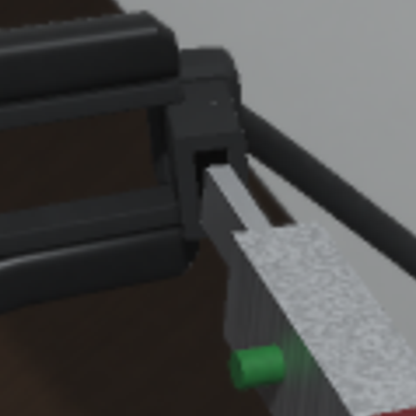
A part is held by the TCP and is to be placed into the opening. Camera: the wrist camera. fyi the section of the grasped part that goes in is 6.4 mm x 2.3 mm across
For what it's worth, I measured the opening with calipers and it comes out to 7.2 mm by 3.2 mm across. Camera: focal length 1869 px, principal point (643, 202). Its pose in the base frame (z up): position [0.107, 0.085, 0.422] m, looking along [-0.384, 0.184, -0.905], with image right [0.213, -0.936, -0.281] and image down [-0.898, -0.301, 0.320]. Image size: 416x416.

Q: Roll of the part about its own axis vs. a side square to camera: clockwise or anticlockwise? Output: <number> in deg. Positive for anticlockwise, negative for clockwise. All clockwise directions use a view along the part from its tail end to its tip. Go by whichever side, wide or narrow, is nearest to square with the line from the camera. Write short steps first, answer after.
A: Across its tip, its midline runs from (202, 194) to (225, 192)
Square to the camera, that would run from (203, 199) to (224, 186)
So it's rolled about 31° clockwise
Final answer: -31
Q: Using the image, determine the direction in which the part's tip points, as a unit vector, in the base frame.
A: [0.09, 0.75, -0.66]
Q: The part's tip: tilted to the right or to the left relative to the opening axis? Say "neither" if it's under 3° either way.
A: left
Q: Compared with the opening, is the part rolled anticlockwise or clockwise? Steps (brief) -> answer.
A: Across its tip, its midline runs from (202, 194) to (225, 192)
Matched to the opening, that would run from (202, 196) to (225, 190)
So it's rolled about 7° clockwise
Final answer: clockwise
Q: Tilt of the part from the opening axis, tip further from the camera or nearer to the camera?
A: nearer
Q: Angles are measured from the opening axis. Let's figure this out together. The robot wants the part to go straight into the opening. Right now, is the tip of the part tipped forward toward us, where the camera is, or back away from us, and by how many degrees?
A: Forward toward us, 14 degrees.
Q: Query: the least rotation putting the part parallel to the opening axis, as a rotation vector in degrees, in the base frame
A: [-15, 7, 6]
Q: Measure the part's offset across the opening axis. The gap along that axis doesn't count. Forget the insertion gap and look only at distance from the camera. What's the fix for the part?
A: Move it away from the camera.
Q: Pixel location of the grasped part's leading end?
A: (214, 193)
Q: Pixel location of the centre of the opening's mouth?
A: (213, 186)
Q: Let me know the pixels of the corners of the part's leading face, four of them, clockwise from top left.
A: (204, 166), (228, 163), (223, 220), (200, 223)
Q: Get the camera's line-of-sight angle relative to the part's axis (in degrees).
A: 37°
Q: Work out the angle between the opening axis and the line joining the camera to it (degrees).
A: 22°
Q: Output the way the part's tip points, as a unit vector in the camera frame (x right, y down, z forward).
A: [-0.50, -0.51, 0.70]
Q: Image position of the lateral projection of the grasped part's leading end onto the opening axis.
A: (219, 206)
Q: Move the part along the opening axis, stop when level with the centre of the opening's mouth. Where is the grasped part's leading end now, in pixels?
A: (208, 173)
